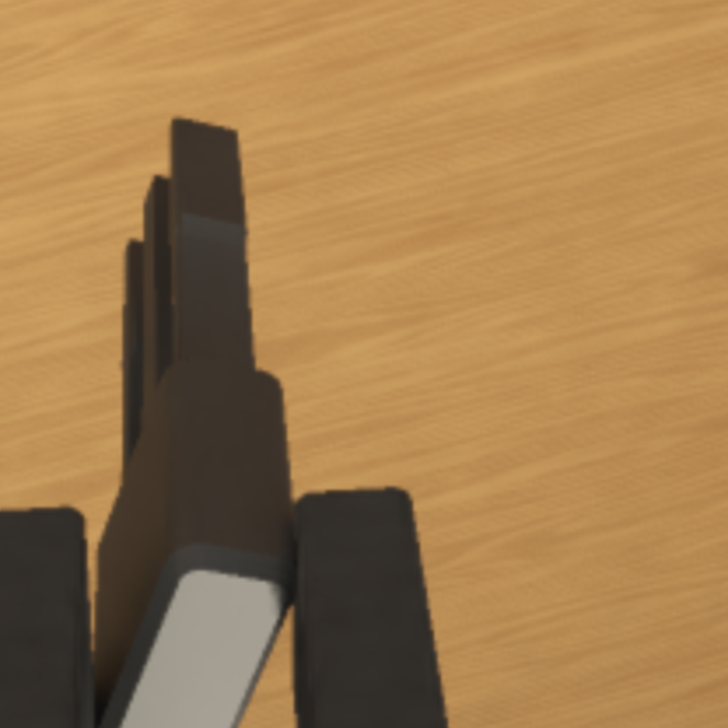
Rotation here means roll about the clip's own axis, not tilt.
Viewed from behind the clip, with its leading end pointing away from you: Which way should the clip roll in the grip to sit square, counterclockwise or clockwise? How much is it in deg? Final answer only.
counterclockwise, 18°

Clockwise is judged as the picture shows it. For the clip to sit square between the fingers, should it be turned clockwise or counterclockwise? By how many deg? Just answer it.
counterclockwise, 18°

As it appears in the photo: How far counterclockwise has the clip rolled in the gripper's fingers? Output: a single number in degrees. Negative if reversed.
-18
